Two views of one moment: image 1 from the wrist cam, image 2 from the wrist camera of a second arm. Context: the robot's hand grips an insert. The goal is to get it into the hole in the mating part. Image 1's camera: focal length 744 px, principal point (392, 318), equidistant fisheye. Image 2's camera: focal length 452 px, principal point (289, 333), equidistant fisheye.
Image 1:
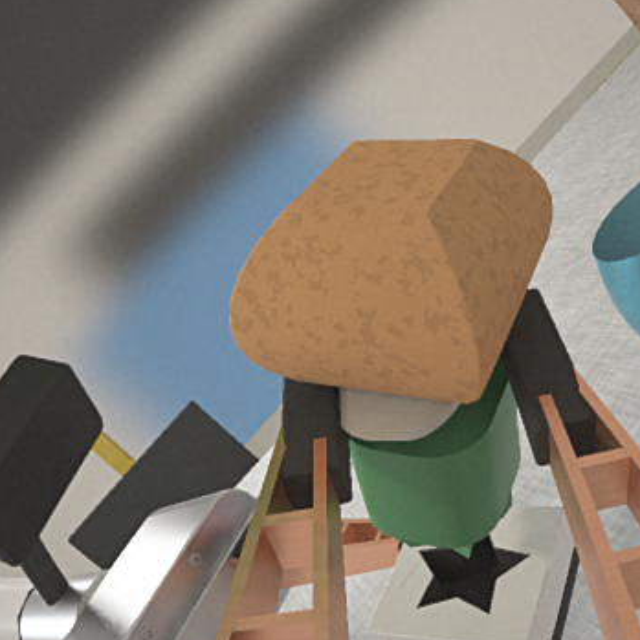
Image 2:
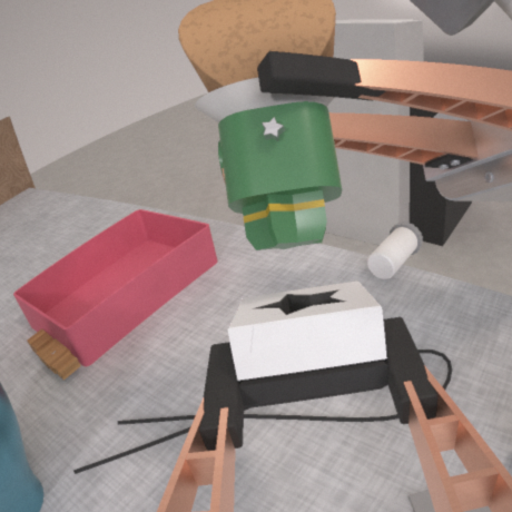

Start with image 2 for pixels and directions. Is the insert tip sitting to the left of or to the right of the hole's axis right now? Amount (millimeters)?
0 mm
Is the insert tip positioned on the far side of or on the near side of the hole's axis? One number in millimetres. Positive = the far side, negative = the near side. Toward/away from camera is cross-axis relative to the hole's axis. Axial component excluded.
2
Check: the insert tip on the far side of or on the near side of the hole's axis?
far side
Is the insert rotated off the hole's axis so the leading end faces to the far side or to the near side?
near side
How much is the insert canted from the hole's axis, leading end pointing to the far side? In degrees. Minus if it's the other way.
-11
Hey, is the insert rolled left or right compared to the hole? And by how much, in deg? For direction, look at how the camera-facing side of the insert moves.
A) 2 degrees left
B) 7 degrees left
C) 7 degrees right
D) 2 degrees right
A
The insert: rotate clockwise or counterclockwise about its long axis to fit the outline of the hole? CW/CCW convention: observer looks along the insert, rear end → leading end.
counterclockwise
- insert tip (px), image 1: (453, 521)
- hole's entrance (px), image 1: (467, 568)
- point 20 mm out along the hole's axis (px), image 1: (441, 513)
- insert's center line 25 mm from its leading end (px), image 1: (438, 441)
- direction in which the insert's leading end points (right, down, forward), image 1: [0.17, 0.81, 0.56]
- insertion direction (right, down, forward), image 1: [0.34, 0.81, 0.48]
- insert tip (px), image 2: (292, 245)
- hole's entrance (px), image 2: (302, 301)
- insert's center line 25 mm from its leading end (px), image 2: (280, 164)
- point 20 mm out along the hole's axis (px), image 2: (292, 234)
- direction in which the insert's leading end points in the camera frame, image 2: [0.14, 0.99, 0.09]
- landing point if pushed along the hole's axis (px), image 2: (300, 300)
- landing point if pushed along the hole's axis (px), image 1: (473, 567)
